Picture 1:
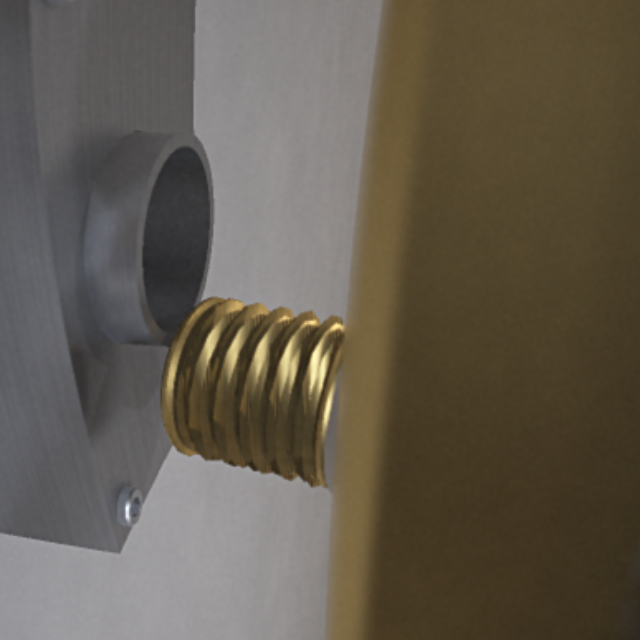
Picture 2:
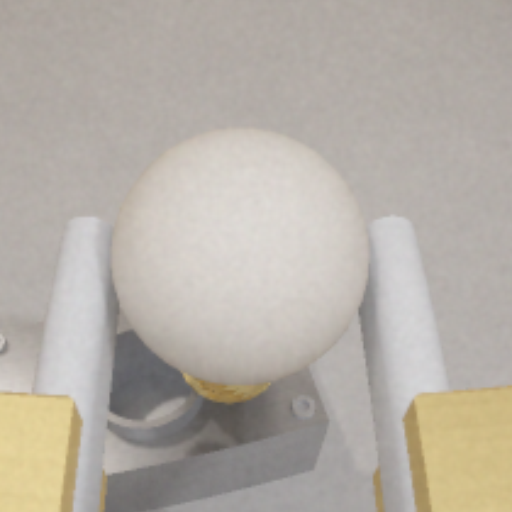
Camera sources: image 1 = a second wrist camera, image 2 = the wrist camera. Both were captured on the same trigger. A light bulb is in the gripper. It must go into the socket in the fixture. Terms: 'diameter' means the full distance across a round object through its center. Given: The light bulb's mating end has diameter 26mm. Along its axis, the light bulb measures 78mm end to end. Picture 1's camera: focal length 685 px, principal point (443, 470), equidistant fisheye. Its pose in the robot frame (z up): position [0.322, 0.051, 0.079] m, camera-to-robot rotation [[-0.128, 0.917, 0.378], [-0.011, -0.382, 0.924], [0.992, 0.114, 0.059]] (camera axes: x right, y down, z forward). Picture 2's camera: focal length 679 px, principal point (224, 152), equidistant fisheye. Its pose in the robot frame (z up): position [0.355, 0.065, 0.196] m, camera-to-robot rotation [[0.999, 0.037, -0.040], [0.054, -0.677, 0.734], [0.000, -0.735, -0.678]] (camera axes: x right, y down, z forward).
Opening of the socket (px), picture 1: (180, 239)
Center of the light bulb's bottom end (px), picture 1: (199, 374)
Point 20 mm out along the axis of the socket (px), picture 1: (314, 248)
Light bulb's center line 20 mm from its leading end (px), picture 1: (316, 399)
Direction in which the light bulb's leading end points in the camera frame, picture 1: [-0.97, -0.22, 0.10]
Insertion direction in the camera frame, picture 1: [-0.99, -0.11, -0.06]
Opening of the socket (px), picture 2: (142, 372)
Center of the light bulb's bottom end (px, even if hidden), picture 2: (228, 356)
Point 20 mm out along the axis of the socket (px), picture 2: (134, 331)
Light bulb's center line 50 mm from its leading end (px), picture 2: (238, 269)
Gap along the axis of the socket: 0.002 m
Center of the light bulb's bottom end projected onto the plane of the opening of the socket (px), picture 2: (228, 361)
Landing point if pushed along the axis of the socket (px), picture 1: (185, 373)
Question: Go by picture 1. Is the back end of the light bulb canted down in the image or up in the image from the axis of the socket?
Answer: Down
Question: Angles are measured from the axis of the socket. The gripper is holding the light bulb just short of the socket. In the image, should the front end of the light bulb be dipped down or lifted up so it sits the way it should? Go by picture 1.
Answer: down
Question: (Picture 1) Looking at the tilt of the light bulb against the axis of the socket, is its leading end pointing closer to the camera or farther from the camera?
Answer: Farther
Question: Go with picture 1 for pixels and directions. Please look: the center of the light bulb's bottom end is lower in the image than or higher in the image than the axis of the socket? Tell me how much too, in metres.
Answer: Lower, 0.020 m
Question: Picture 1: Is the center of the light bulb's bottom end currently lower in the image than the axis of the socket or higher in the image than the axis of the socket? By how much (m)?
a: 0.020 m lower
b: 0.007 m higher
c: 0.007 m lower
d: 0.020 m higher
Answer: a
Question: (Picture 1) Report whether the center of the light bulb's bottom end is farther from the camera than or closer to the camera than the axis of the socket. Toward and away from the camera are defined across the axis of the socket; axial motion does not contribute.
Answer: Farther
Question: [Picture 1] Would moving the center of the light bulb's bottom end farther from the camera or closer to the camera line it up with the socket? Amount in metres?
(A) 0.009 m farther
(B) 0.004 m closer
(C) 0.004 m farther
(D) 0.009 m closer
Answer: D
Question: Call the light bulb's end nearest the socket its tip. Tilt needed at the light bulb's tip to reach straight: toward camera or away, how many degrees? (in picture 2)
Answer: Toward, 11°
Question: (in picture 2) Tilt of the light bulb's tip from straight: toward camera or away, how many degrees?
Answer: Away, 11°
